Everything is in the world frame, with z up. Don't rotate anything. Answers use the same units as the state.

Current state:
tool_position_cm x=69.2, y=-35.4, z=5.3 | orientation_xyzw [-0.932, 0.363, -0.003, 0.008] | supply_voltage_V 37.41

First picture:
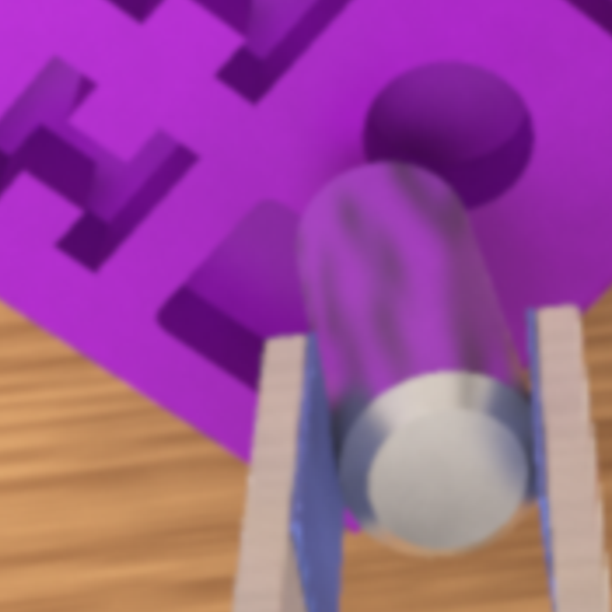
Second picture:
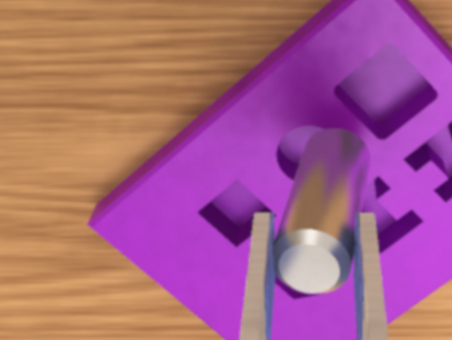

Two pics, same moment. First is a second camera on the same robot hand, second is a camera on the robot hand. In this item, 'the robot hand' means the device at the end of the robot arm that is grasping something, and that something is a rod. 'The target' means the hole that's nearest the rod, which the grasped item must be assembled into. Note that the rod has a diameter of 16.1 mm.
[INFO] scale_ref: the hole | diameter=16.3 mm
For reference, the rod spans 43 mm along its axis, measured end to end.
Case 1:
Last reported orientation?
[-0.932, 0.363, -0.003, 0.008]

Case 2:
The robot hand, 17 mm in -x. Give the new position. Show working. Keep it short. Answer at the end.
Now at x=69.2, y=-35.4, z=5.3
Move by x=-1.7, y=0.0, z=0.0
x: 69.2 - 1.7 = 67.5
y: -35.4 + 0.0 = -35.4
z: 5.3 + 0.0 = 5.3
Answer: x=67.5, y=-35.4, z=5.3
